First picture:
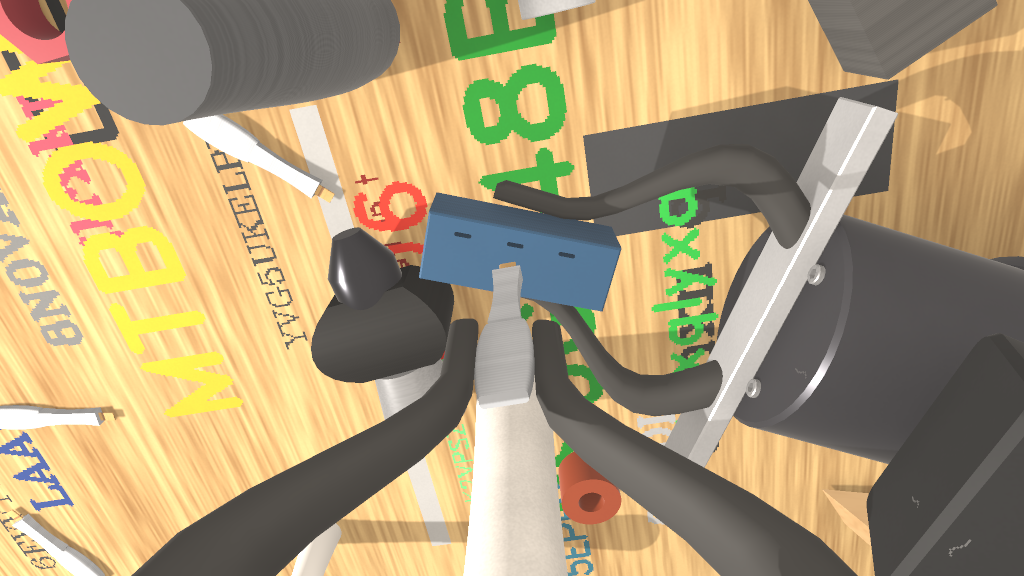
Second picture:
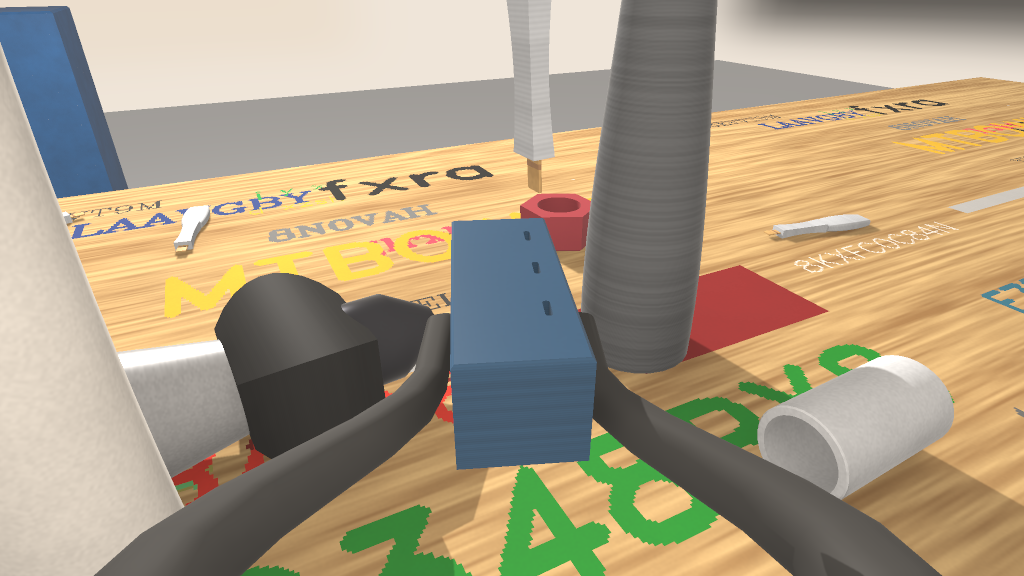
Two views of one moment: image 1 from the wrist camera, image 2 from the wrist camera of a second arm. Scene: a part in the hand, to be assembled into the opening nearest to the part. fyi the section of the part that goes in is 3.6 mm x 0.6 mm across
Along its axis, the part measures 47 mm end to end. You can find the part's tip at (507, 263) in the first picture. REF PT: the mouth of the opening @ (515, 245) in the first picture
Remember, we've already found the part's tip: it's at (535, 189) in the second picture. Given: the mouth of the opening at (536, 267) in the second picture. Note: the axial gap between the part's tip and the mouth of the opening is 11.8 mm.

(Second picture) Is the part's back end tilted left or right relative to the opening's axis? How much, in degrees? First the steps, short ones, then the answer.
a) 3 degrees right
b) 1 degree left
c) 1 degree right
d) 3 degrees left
Tip at (535, 189)
20 mm back along its center line: (530, 43)
If it were straight, that would be at (537, 43)
The difference has a component of 7.2 px left
At about 7.65 px/mm, that's 7.2 / 7.65 = 0.9 mm
Its back end leans asin(0.9 / 20) = 3° that way, so its tip points right
Final answer: d
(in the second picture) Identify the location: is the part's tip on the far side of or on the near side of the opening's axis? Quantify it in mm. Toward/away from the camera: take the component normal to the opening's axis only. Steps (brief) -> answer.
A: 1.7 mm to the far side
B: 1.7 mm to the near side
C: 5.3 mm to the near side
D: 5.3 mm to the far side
The second picture: tip at (535, 189), opening at (536, 267)
The first picture: tip at (507, 263), opening at (515, 245)
Let g be the gap along the axis, d the offset away from the second picture's camera, and s the offset to the right in the second picture
s ≈ -0.4 mm
In the second picture it looks 11.4 mm out along the axis: 0.9 g + 0.44 d = 11.4
In the first picture it looks -1.7 mm across the axis (right is positive): -0.94 d + 0.34 s = -1.7
Solving: g = 11.9 mm, d = 1.7 mm
Final answer: A
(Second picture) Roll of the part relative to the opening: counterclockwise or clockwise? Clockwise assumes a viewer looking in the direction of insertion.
Counterclockwise
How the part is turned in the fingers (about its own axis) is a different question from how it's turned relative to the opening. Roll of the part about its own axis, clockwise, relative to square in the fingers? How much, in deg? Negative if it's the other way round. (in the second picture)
-12
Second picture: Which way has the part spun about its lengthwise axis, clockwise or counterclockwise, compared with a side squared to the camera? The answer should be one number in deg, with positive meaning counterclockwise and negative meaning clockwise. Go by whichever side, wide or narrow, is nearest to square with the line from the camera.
29
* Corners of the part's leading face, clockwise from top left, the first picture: (499, 264), (515, 261), (516, 263), (500, 266)
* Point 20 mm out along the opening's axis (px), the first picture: (516, 280)
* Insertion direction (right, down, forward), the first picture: [-0.01, -0.42, 0.91]
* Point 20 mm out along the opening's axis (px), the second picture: (538, 136)
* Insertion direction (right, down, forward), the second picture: [0.00, 0.88, 0.47]
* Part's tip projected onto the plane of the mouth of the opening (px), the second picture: (534, 262)
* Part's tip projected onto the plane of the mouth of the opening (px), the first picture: (508, 244)
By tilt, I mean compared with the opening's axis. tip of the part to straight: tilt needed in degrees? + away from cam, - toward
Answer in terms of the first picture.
+3°
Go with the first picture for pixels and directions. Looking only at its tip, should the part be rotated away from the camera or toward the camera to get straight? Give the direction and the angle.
Away from the camera, 3°
